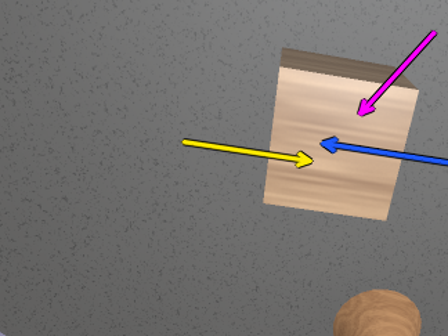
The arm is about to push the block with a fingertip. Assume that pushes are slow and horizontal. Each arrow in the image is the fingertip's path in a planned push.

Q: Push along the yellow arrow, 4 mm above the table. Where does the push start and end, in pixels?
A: From (184, 142) to (309, 161)

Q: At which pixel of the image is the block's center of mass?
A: (332, 131)

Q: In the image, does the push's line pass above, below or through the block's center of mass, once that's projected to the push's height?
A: Below it

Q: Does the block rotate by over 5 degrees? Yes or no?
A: Yes
